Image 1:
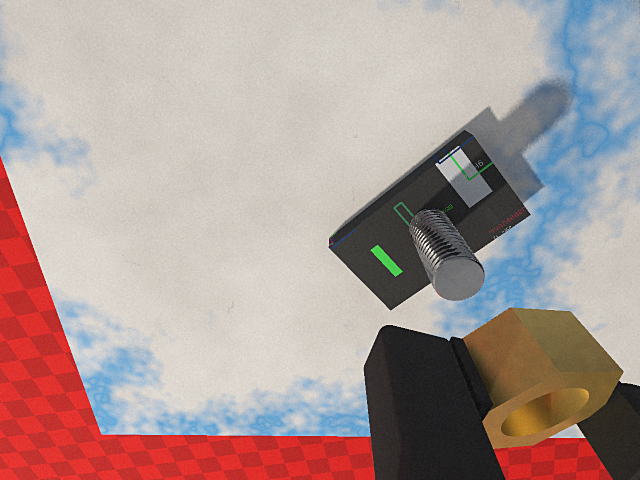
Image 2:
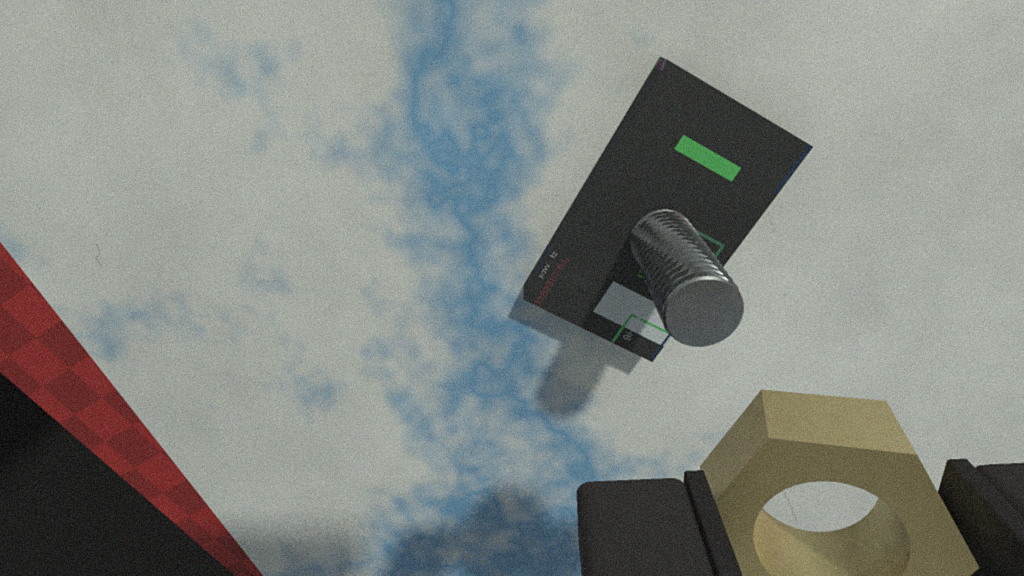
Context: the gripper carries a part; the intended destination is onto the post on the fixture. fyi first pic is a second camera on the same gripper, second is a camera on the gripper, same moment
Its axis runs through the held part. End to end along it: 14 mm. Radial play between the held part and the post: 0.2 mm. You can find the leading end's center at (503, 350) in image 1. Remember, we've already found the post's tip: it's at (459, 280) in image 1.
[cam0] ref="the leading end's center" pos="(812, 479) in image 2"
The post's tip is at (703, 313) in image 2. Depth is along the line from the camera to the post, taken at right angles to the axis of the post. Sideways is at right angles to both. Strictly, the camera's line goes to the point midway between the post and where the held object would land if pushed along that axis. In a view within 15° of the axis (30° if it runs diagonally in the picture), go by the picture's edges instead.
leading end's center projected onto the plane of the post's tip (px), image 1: (451, 260)
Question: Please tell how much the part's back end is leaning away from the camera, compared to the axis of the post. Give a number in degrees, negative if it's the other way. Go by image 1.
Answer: 19
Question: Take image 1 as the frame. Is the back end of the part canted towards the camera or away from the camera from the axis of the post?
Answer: away
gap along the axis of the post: 38.7 mm
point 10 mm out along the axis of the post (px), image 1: (469, 299)
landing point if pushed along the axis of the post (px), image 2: (728, 337)
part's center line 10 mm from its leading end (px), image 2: (824, 524)
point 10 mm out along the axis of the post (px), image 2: (718, 340)
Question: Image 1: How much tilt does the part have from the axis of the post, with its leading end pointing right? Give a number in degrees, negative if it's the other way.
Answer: -3
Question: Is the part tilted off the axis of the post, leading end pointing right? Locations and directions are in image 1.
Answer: no
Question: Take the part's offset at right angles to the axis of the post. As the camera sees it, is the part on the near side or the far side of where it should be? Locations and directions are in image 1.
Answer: the near side
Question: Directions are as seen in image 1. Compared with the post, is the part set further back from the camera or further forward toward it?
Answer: Further forward
